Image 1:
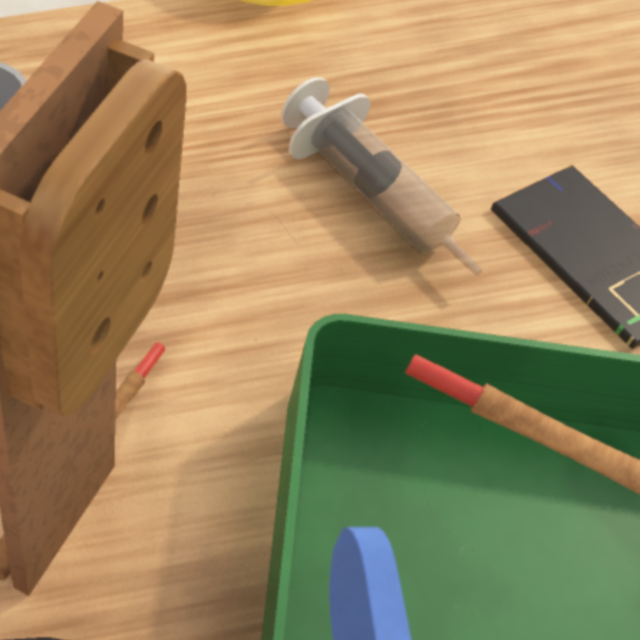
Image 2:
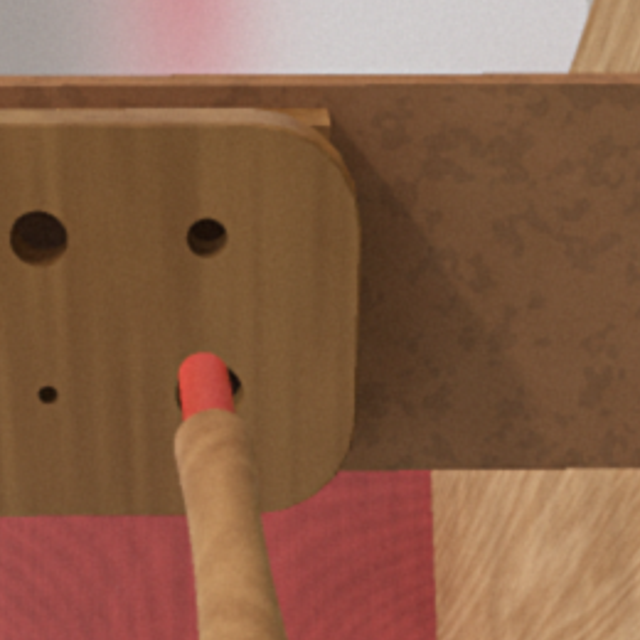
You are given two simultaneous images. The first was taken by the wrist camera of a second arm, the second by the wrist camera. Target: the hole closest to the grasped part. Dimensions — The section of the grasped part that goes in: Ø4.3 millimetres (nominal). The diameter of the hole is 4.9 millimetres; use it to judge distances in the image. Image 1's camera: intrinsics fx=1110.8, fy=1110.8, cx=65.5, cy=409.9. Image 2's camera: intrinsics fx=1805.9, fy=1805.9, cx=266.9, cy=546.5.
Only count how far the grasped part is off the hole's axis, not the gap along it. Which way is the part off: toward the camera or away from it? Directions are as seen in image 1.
Away from the camera, 4.1 mm.
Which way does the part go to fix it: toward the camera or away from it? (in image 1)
Toward the camera, 4.1 mm.
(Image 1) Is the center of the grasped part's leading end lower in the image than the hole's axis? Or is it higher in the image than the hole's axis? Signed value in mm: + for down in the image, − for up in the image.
-4.7
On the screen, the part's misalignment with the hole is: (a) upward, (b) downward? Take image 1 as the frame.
(a) upward
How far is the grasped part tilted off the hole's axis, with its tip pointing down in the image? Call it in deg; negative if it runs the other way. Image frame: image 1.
-2
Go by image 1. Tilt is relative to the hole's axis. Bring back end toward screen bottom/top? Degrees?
Toward screen top, 2°
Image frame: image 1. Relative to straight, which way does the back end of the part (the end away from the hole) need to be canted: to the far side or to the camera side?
Camera side
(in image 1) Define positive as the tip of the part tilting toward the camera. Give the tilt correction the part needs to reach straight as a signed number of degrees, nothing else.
-3
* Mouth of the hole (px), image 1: (146, 271)
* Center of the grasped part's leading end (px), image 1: (410, 363)
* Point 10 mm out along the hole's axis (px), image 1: (187, 289)
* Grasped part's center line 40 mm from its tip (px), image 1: (600, 457)
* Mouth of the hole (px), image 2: (207, 238)
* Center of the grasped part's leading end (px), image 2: (203, 374)
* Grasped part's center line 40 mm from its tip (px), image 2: (237, 599)
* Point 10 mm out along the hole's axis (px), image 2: (206, 266)
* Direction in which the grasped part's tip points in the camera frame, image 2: [-0.09, -0.46, 0.88]
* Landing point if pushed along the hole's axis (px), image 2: (210, 185)
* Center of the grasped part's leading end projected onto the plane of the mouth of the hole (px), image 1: (160, 253)
